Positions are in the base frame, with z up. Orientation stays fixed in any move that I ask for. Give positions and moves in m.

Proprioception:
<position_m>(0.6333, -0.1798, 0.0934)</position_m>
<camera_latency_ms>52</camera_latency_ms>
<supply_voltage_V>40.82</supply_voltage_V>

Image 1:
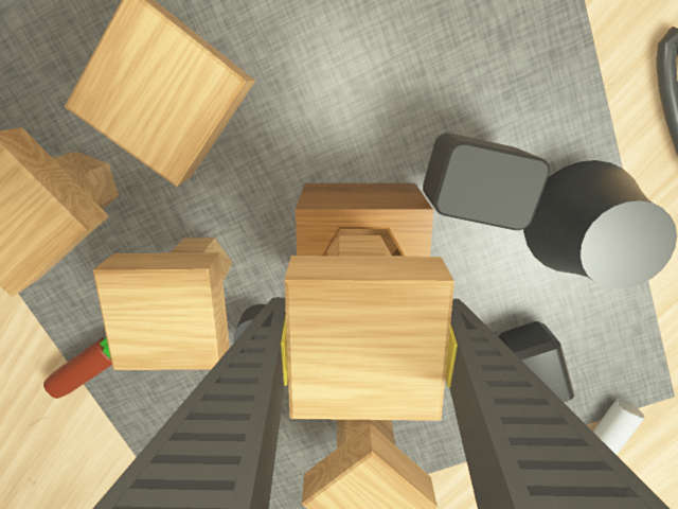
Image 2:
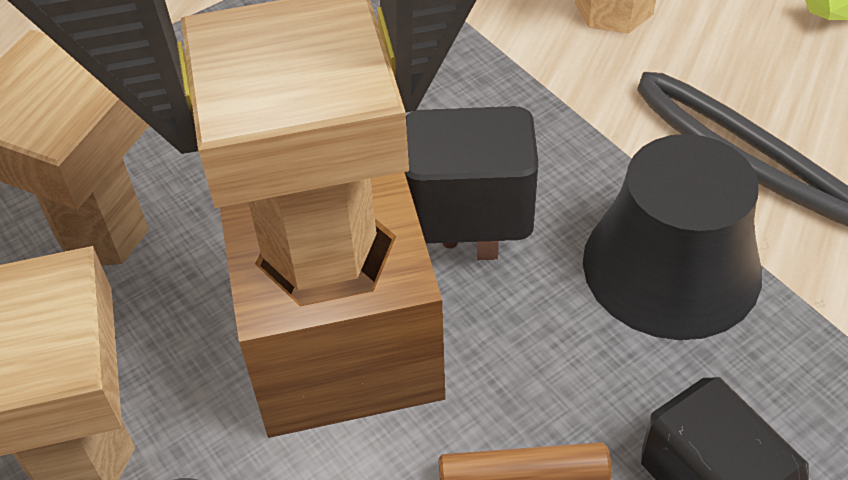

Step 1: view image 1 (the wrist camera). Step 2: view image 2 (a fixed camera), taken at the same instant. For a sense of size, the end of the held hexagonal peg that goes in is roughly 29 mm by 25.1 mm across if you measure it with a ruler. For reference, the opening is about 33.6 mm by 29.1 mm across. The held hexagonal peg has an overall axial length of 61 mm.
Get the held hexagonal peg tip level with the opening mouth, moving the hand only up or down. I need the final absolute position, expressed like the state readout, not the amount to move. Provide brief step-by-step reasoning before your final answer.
Now at (0.6333, -0.1798, 0.0934)
Move by (0.0000, 0.0000, -0.0018)
x: 0.6333 + 0.0000 = 0.6333
y: -0.1798 + 0.0000 = -0.1798
z: 0.0934 - 0.0018 = 0.0916
=> (0.6333, -0.1798, 0.0916)
